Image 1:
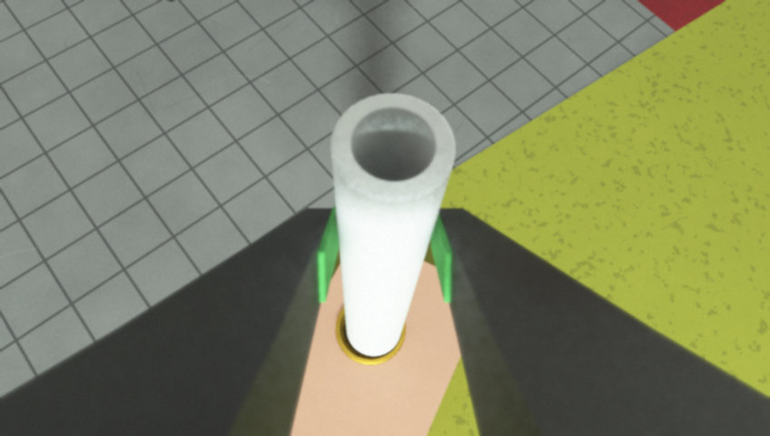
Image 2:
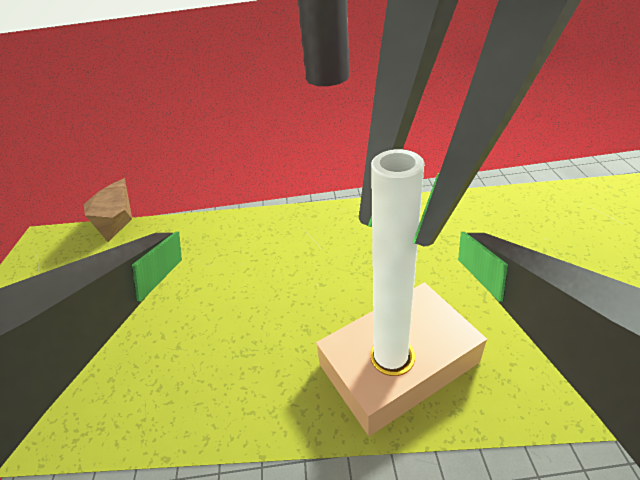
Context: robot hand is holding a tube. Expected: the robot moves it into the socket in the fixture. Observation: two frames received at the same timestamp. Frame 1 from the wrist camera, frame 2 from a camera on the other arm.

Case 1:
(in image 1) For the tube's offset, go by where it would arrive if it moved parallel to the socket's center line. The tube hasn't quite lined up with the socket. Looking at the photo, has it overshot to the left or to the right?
It has overshot to the right.
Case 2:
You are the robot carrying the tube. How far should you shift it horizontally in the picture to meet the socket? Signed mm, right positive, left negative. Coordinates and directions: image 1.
-1.1 mm
